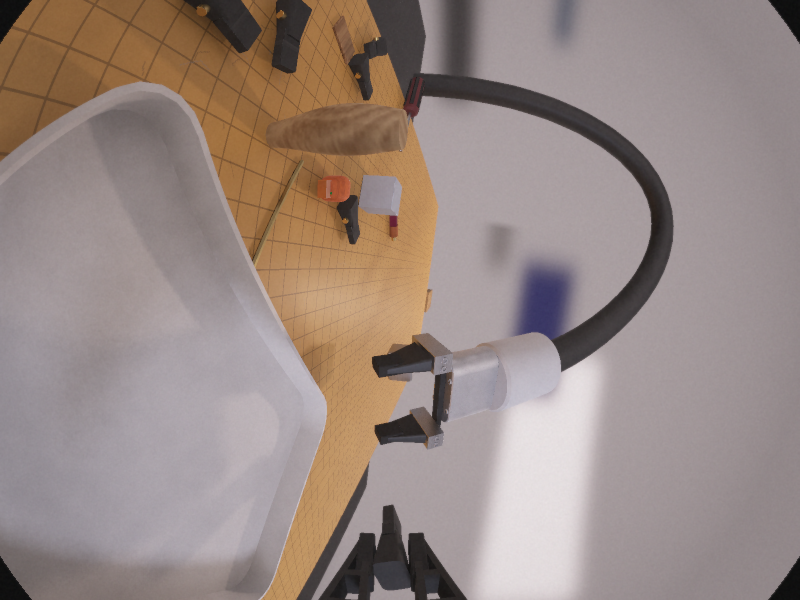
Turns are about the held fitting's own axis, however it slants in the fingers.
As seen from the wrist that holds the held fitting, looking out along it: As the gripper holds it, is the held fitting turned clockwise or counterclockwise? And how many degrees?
Counterclockwise, 15 degrees
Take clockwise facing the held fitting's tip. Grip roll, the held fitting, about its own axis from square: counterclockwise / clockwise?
Clockwise
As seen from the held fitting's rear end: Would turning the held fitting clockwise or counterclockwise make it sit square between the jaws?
Clockwise
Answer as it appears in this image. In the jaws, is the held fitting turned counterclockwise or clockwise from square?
Counterclockwise
